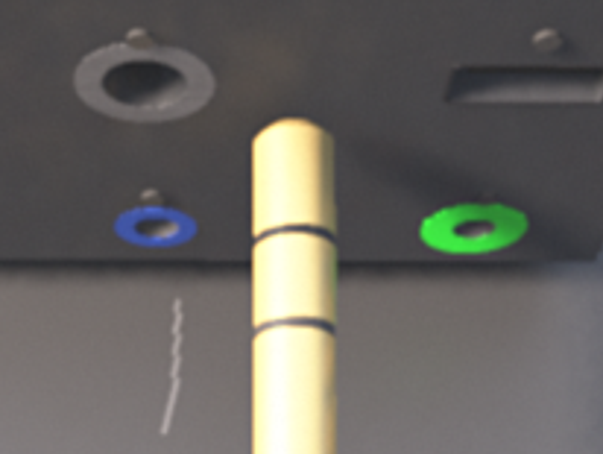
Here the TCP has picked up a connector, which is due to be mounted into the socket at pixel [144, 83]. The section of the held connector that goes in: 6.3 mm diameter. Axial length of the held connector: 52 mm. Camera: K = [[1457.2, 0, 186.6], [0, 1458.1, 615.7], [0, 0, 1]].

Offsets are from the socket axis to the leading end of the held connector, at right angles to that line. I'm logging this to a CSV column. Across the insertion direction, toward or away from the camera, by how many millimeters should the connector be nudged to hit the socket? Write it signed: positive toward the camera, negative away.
4

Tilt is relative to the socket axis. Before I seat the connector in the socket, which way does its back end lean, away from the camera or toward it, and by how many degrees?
Away from the camera, by 2 degrees.

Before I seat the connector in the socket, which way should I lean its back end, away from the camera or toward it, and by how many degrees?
Toward the camera, by 2 degrees.

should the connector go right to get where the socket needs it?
no

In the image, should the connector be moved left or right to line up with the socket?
Left
